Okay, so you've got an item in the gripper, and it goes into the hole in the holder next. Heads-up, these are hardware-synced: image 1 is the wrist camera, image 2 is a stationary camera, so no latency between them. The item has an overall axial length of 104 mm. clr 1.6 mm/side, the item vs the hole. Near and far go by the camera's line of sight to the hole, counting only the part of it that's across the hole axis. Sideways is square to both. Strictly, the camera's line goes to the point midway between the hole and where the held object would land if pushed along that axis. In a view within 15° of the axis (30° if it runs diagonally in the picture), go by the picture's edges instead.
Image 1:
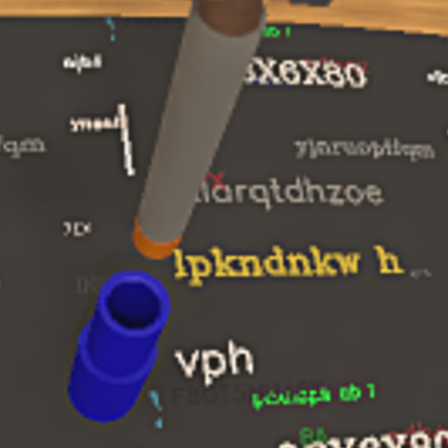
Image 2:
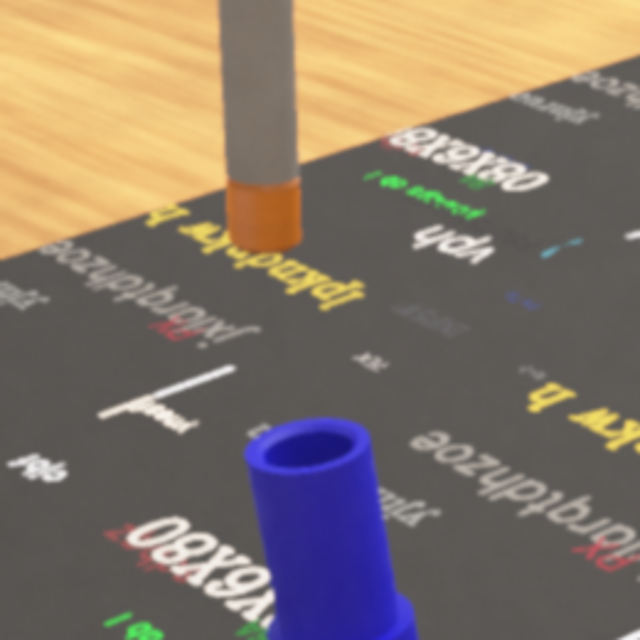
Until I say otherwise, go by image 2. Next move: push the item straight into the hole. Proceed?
Not yet. Swing the item's tail end 8° to the left, pivoting on its leading end. Then push it straight in.
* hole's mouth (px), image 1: (134, 303)
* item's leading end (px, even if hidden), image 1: (155, 238)
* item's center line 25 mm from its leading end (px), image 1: (171, 189)
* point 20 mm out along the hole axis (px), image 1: (147, 266)
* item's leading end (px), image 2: (265, 244)
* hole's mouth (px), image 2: (307, 445)
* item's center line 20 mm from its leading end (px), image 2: (259, 105)
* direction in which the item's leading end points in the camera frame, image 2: [-0.09, 0.88, 0.47]
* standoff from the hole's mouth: 31.4 mm
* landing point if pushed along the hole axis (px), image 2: (302, 448)
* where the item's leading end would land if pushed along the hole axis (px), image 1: (133, 299)
